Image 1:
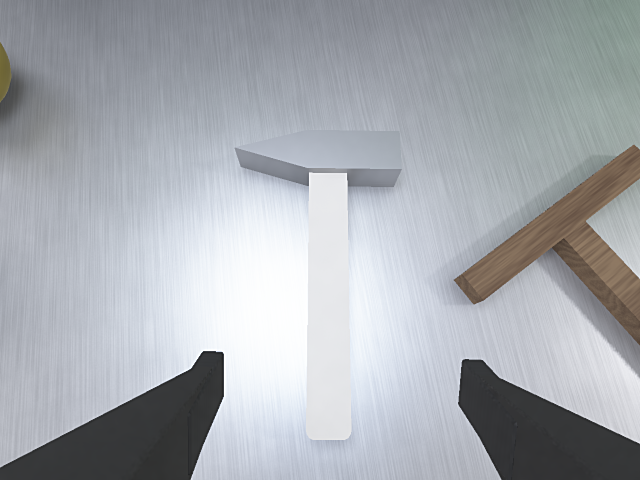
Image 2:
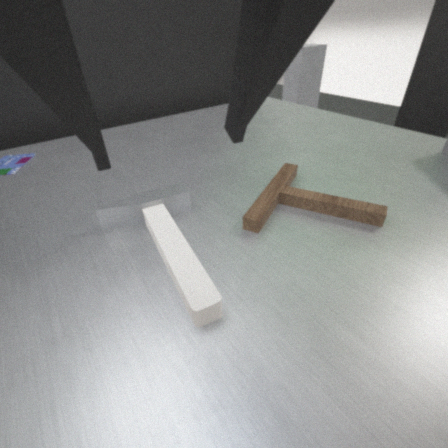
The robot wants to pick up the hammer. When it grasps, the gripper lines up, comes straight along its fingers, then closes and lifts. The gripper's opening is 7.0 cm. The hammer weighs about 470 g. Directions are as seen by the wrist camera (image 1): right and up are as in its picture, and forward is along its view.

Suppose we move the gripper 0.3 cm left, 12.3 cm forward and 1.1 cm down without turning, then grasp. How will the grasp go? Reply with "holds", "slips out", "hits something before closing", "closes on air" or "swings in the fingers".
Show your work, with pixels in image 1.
Open fingertips: (266, 327) and (385, 331)
Their height above the table: 0.7 cm
Way in: clear.
The fingers overlap it by 1.7 cm from their tips.
Width at the pads: 2.3 cm
Once gripped, the pads press on it head-on.
Weight: about 470 g
Center of mass: (332, 170)
That's more twist than the pads can resist.
Answer: swings in the fingers
